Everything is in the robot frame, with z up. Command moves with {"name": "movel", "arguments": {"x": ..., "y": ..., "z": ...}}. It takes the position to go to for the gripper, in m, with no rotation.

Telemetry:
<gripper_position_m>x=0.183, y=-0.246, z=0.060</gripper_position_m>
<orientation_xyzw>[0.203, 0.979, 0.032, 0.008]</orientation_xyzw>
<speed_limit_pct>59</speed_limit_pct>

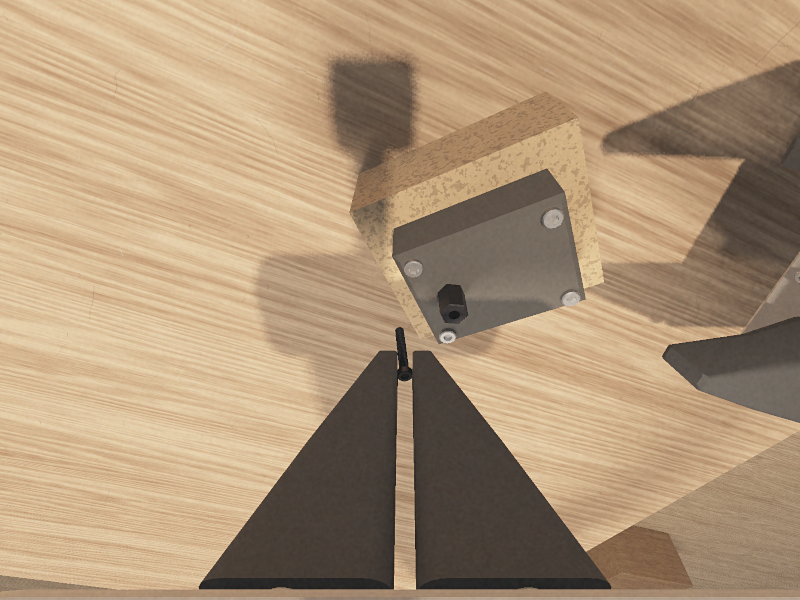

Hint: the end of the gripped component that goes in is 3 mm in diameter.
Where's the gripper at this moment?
x=0.183, y=-0.246, z=0.060
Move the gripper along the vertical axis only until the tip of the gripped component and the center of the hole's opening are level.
{"name": "movel", "arguments": {"x": 0.183, "y": -0.246, "z": 0.057}}
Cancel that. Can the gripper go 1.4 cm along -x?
{"name": "movel", "arguments": {"x": 0.169, "y": -0.246, "z": 0.060}}
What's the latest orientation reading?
[0.203, 0.979, 0.032, 0.008]
